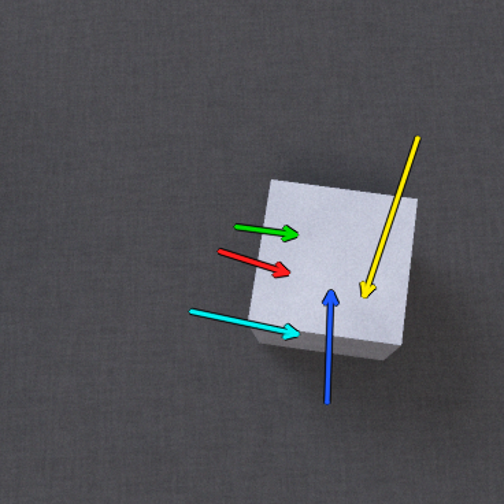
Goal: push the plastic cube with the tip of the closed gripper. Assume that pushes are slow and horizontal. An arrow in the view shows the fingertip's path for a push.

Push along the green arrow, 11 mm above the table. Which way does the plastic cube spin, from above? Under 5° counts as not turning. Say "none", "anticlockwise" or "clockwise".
clockwise
